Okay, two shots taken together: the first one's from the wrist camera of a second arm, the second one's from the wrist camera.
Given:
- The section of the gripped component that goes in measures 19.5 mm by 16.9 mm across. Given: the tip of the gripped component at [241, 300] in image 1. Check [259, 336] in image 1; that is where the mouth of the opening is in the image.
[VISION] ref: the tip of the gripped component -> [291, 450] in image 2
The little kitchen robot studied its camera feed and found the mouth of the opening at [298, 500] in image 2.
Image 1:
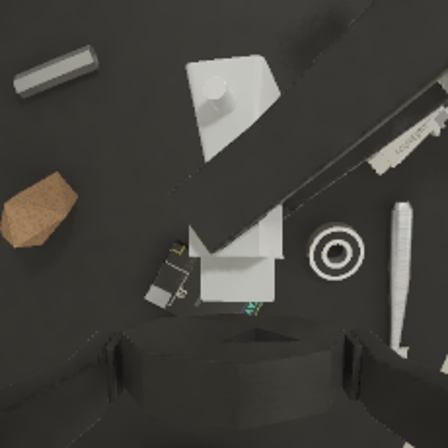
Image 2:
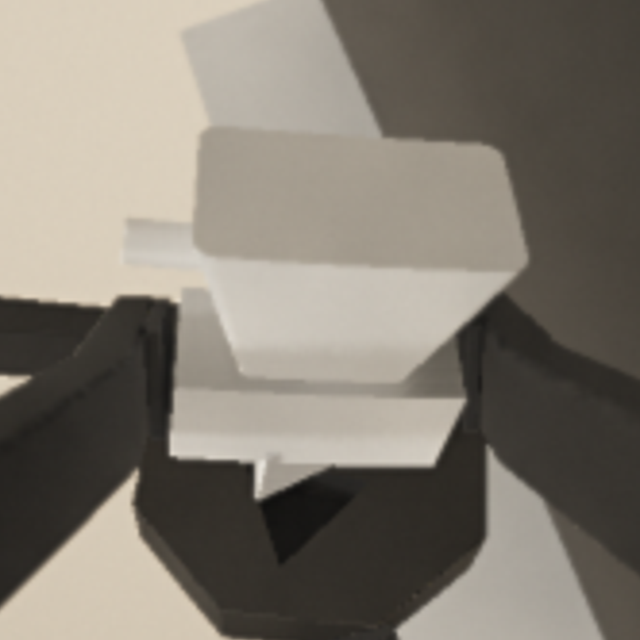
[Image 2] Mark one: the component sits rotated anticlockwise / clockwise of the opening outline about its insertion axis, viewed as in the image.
clockwise
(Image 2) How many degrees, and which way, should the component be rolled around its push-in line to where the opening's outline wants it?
16° counterclockwise.
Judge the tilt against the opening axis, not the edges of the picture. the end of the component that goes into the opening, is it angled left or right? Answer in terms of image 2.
left
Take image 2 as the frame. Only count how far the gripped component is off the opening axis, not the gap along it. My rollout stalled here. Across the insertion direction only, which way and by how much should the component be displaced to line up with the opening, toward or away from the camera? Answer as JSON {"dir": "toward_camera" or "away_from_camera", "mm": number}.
{"dir": "toward_camera", "mm": 4}
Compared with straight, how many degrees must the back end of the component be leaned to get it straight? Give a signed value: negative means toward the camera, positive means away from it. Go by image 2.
-2°
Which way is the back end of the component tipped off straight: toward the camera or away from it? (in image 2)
The back end is tipped away from the camera.
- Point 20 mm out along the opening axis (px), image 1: [259, 263]
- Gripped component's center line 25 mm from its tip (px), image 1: [241, 207]
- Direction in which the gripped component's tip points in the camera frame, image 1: [0.00, 0.98, -0.19]
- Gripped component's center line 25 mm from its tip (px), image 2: [314, 367]
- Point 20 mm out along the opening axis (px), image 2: [303, 447]
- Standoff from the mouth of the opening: 10 mm
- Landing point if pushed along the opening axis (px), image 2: [289, 477]
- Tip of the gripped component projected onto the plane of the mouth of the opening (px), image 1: [241, 337]
